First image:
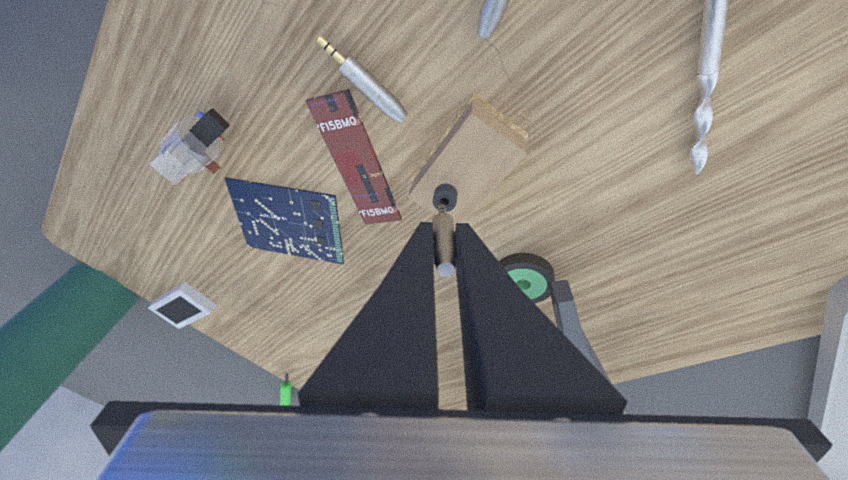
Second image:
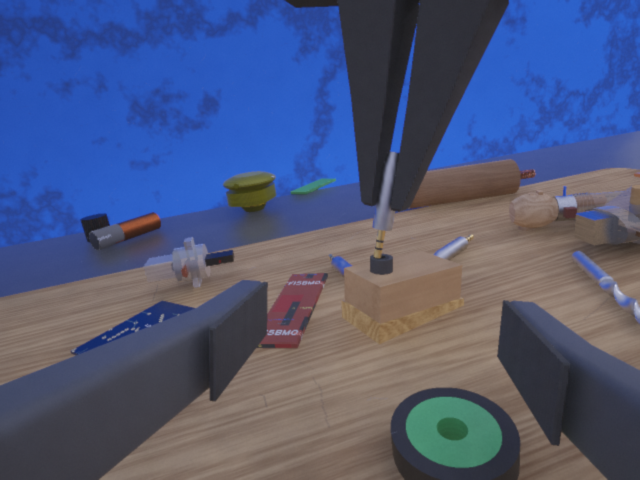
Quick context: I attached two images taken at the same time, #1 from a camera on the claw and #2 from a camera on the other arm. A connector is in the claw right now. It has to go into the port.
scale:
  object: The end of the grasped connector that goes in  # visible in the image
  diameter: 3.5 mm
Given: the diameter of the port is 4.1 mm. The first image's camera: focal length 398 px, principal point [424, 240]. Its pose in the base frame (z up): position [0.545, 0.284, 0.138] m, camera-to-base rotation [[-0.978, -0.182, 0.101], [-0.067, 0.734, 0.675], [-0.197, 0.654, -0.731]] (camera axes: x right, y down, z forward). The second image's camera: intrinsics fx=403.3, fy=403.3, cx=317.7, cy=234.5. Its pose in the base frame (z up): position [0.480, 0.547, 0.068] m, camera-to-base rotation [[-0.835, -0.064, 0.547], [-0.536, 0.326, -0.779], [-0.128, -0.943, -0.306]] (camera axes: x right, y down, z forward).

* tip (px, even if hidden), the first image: [441, 207]
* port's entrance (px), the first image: [444, 201]
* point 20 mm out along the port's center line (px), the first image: [439, 227]
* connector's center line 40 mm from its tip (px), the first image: [445, 256]
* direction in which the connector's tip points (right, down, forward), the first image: [0.01, -0.51, 0.86]
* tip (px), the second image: [377, 257]
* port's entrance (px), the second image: [381, 257]
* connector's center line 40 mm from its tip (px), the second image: [391, 170]
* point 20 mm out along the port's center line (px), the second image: [381, 214]
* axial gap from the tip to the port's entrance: 0 mm
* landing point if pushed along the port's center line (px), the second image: [377, 258]
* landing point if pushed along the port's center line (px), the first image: [441, 206]
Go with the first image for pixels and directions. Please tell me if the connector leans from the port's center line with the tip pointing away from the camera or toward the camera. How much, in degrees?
away, 6.9 deg
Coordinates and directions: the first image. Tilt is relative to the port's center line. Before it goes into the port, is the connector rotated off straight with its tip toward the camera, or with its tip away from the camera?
It's rotated with its tip away from the camera.
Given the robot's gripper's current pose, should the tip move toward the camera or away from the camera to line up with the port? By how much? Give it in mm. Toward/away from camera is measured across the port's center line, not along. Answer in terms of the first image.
toward, 3 mm
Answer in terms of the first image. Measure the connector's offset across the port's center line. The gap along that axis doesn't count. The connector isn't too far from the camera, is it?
Yes, it is.
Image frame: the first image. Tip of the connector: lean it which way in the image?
Right
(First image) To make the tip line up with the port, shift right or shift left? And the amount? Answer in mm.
right, 1 mm
